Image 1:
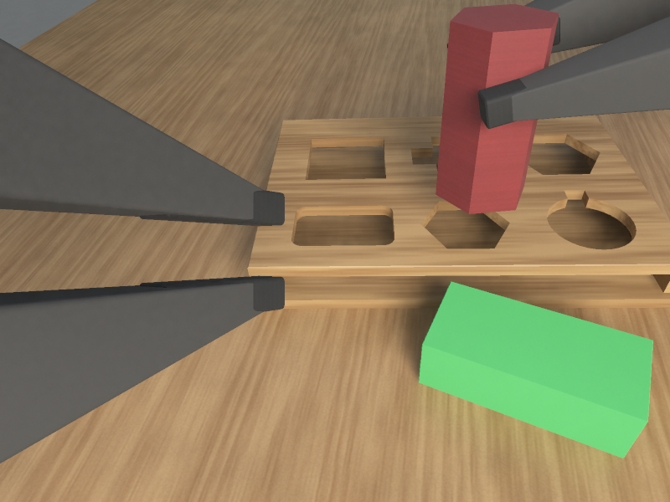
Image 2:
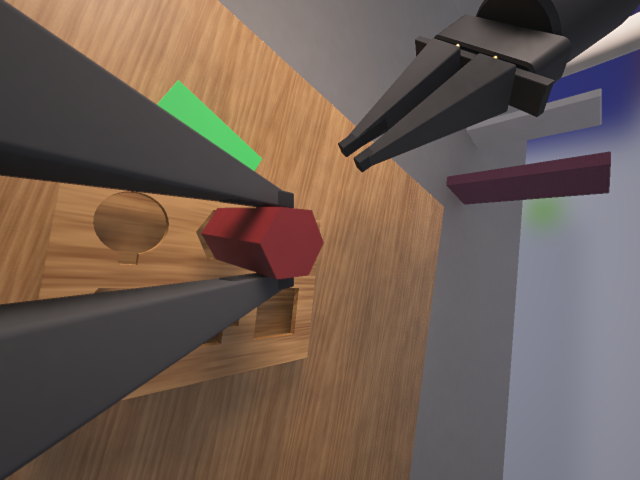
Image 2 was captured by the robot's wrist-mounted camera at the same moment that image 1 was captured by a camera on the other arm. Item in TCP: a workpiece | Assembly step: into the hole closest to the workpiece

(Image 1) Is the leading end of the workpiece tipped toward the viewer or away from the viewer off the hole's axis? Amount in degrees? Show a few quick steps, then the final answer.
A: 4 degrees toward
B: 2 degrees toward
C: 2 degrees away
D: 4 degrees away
If it were straight, the workpiece would be seen about 55° from end-on
It's seen about 59° from end-on
Its tail end leans 59 - 55 = 4° away from the viewer, so its leading end points toward the viewer
So: A
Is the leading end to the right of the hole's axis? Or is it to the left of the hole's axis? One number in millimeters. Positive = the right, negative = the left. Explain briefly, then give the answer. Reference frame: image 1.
Leading end at [479, 190], hole at [465, 223]
Gap along the axis ≈ 17.8 mm
Pushed straight in, it lands at [474, 224]
Its miss has a component of 9.2 px to the right
Scale that way ≈ 2.37 px/mm
Offset = 9.2 / 2.37 = 3.9 mm
So: 3.9
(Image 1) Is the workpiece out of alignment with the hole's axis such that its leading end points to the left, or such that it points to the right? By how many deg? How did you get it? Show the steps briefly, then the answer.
Leading end at [479, 190]
50 mm back along its center line: [497, 69]
If it were straight, that would be at [499, 72]
The difference has a component of 2.5 px to the left
At about 2.96 px/mm, that's 2.5 / 2.96 = 0.8 mm
Its tail end leans asin(0.8 / 50) = 1° that way, so its leading end points to the right
So: Right, 1 degree
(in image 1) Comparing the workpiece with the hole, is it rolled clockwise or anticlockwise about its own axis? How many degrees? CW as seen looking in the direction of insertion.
Anticlockwise, 7 degrees
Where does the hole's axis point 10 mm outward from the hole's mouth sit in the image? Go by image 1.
[467, 205]
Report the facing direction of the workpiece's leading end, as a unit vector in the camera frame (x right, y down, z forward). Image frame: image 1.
[0.05, 0.79, 0.61]
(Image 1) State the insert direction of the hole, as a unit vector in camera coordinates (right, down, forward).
[0.05, 0.74, 0.67]
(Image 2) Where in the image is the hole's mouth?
[224, 235]
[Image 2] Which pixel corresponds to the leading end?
[230, 233]
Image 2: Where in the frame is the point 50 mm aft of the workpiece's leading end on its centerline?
[274, 240]
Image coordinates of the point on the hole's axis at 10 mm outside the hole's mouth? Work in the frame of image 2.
[230, 235]
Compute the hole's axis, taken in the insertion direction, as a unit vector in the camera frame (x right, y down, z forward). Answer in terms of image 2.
[-0.69, -0.01, 0.72]
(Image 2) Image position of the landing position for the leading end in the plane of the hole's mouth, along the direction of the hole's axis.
[218, 234]
